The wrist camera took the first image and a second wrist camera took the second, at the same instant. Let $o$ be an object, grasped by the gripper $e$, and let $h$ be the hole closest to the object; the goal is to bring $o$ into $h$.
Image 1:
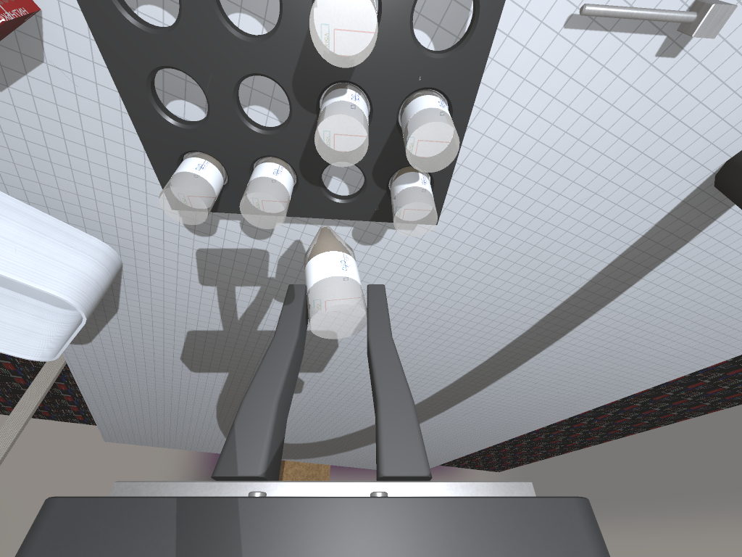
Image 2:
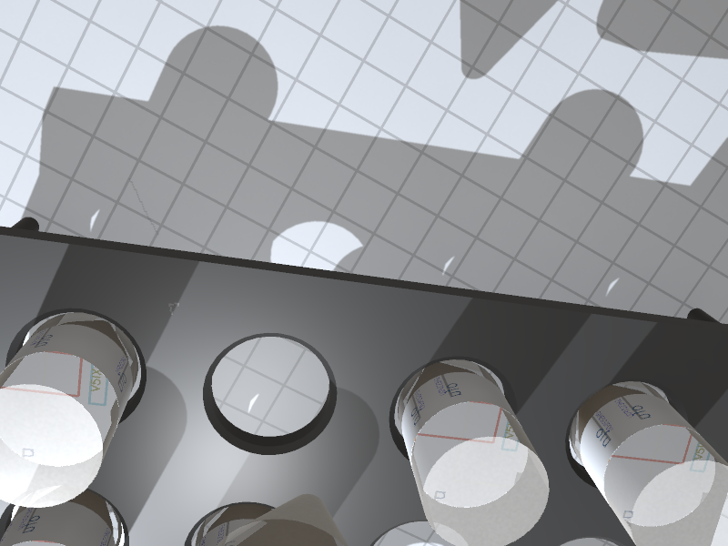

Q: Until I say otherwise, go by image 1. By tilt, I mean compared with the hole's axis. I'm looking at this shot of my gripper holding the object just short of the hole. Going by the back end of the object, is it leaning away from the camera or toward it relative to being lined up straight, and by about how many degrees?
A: Toward the camera, 2°
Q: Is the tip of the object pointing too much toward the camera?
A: No
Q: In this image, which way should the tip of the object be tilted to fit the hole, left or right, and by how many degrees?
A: Right, 10 degrees
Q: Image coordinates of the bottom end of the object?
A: (325, 230)
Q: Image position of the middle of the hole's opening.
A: (342, 182)
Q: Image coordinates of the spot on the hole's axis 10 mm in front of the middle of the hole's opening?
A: (342, 191)
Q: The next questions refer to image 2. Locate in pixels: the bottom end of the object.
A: (308, 509)
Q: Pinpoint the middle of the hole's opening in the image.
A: (270, 395)
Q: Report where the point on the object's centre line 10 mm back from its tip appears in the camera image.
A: (299, 541)
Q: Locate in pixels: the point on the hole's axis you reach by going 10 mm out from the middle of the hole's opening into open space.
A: (269, 414)
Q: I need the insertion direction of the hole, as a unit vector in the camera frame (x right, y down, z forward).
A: [-0.08, -0.28, 0.96]
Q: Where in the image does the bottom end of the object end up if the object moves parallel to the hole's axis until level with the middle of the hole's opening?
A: (303, 397)
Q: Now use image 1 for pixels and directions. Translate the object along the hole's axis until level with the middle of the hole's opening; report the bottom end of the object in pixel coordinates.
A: (330, 182)
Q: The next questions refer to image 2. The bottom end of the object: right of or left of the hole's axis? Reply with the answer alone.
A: Right
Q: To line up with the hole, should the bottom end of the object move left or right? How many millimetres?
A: Left, 7.9 mm
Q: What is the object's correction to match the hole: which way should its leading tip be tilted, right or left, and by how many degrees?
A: Left, 10 degrees
